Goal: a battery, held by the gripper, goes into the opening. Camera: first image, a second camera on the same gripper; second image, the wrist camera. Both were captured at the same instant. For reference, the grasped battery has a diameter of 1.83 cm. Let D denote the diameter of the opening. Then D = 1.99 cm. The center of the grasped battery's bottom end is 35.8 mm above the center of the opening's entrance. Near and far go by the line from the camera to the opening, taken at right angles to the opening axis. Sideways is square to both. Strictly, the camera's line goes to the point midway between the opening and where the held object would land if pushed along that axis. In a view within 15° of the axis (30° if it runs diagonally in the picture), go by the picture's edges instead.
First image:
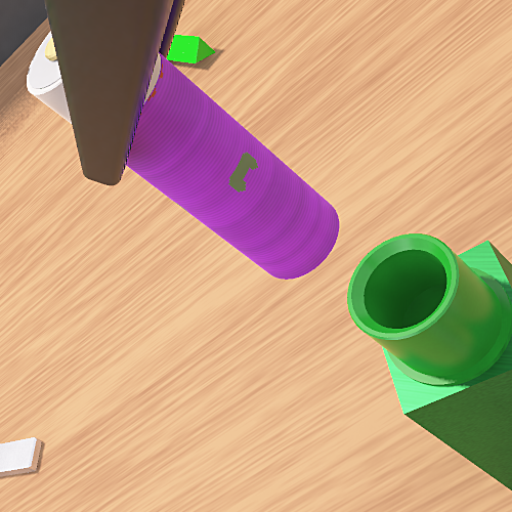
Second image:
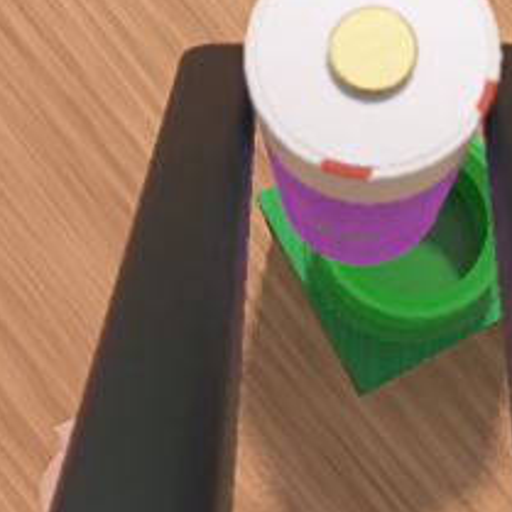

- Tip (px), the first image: (299, 239)
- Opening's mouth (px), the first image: (399, 284)
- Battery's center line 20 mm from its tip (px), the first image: (237, 188)
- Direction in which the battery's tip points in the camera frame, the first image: [0.71, 0.50, 0.49]
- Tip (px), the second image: (361, 183)
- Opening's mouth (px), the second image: (415, 220)
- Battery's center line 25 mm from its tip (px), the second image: (364, 146)
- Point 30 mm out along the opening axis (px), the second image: (427, 189)
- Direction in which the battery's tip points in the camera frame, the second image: [0.00, 0.17, 0.99]
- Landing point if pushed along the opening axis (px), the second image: (357, 221)
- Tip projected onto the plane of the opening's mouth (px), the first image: (393, 315)

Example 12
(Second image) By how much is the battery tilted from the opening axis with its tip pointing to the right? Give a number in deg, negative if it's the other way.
0.0

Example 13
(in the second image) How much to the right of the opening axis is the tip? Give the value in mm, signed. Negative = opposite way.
-8

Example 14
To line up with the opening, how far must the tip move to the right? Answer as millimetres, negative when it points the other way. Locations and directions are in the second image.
+8

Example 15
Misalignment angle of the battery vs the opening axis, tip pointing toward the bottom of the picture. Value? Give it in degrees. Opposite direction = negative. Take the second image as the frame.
0.0

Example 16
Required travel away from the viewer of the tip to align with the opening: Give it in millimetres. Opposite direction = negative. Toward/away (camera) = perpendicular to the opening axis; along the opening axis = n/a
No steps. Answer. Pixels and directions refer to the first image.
+5
